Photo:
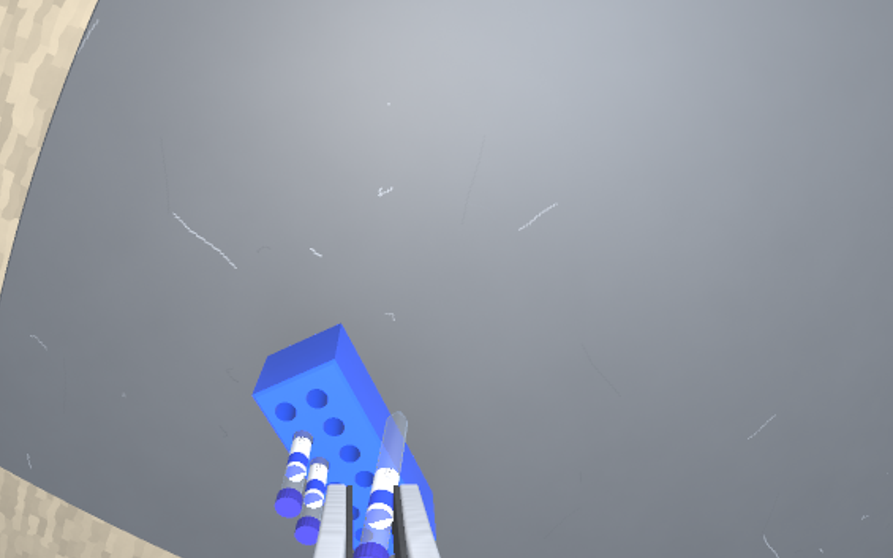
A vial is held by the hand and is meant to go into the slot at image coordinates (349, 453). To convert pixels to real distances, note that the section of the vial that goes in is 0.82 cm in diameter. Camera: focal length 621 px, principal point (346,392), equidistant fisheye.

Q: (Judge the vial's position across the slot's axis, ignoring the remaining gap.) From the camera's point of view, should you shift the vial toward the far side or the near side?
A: The far side

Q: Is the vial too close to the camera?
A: Yes.

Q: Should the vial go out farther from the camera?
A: Yes

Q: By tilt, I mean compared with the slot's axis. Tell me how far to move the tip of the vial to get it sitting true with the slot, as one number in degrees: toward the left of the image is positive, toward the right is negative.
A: 6°

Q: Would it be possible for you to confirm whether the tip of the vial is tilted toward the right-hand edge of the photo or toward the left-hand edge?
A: It is tilted toward the right-hand edge.

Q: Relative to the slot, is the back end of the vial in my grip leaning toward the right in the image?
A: No

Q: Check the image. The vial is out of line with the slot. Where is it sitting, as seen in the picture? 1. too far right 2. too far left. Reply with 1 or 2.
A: 1
